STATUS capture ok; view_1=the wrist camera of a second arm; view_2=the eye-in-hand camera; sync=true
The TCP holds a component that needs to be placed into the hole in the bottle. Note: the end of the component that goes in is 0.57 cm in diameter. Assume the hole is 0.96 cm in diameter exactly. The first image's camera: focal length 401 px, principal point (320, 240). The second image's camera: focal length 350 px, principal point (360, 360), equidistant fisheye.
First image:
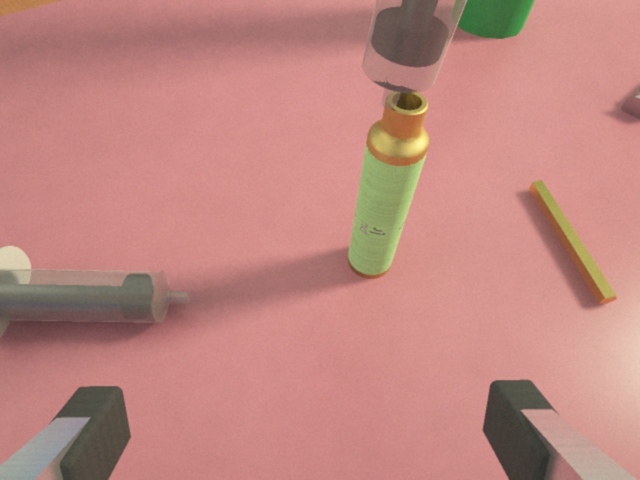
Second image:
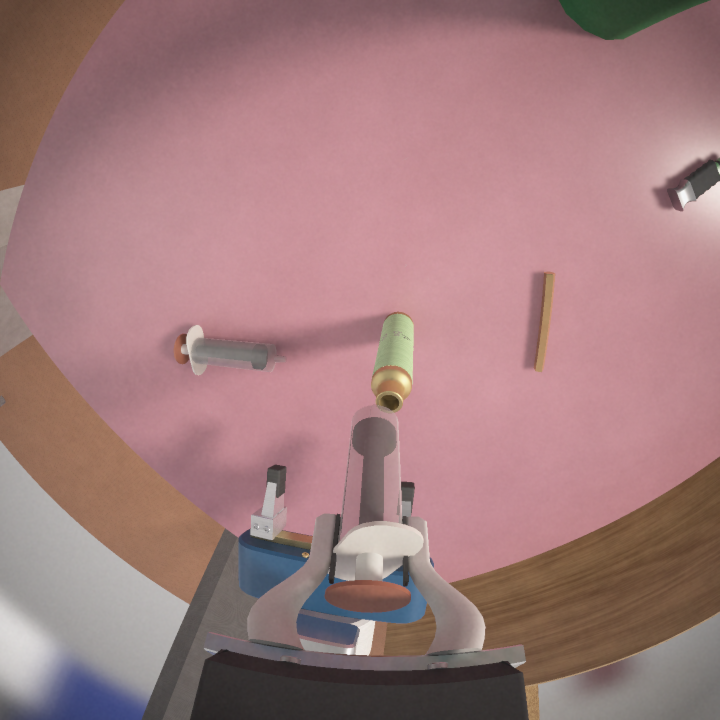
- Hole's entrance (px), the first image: (407, 101)
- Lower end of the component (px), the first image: (388, 104)
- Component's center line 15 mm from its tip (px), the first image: (402, 58)
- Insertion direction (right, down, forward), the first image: [-0.03, 0.59, 0.80]
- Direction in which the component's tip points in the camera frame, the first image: [-0.12, 0.58, 0.80]
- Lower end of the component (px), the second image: (375, 408)
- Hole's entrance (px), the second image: (389, 402)
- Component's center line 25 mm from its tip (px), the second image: (374, 444)
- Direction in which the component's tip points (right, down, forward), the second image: [0.06, -0.51, 0.86]
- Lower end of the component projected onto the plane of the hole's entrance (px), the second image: (375, 407)
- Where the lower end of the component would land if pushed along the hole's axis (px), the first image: (387, 106)
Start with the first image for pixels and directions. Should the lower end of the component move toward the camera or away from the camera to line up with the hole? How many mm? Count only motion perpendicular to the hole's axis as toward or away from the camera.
Away, 4.7 mm
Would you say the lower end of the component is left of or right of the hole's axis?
Left
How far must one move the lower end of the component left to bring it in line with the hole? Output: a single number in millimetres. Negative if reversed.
-5.4
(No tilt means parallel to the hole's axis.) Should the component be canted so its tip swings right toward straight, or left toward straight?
Right
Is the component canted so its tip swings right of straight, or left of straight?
Left
